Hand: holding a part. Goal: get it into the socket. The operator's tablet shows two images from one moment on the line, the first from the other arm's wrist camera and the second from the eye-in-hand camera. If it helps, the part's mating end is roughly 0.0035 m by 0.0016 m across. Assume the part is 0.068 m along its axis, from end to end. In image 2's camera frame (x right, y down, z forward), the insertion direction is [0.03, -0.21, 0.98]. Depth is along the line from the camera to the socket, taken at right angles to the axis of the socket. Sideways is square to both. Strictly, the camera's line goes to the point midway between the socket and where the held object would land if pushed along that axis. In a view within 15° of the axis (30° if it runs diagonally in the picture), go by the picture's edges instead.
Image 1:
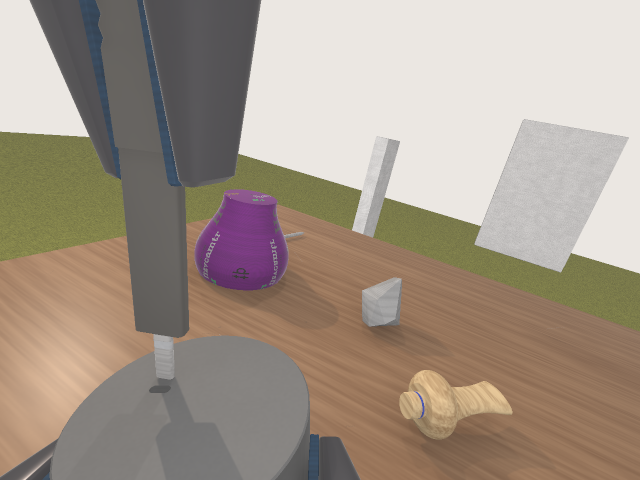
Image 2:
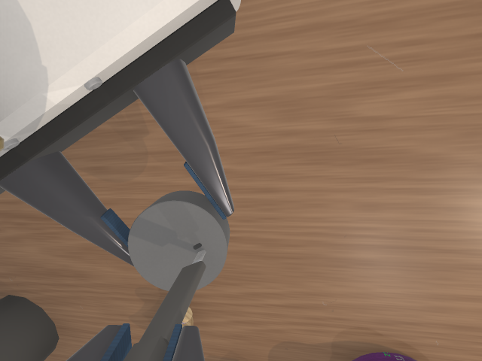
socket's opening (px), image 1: (160, 389)
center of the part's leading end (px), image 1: (165, 375)
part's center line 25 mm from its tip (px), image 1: (158, 257)
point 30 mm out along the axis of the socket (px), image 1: (130, 235)
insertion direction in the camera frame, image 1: [-0.01, 0.94, 0.33]
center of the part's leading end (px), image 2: (202, 252)
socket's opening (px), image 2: (197, 246)
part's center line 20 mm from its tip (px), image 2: (185, 284)
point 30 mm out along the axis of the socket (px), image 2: (176, 295)
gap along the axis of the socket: 0.3 mm
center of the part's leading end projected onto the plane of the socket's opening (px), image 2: (202, 252)
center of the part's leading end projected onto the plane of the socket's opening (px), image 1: (165, 377)
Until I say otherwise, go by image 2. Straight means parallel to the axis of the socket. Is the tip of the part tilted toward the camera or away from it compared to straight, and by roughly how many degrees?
Toward the camera, 4°
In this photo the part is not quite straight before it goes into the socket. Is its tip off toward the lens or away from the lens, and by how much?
Toward the lens, 4°
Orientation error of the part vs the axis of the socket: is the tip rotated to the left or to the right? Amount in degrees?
4° right
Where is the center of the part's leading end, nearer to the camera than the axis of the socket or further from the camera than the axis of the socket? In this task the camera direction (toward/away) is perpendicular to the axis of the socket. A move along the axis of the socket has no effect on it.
further
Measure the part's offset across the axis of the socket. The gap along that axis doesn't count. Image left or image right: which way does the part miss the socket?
Image right
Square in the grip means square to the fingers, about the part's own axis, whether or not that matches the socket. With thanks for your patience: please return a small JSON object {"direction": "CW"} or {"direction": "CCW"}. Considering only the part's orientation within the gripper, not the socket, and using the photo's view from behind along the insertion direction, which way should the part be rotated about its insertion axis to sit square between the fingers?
{"direction": "CW"}
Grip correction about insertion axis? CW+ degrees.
+27°
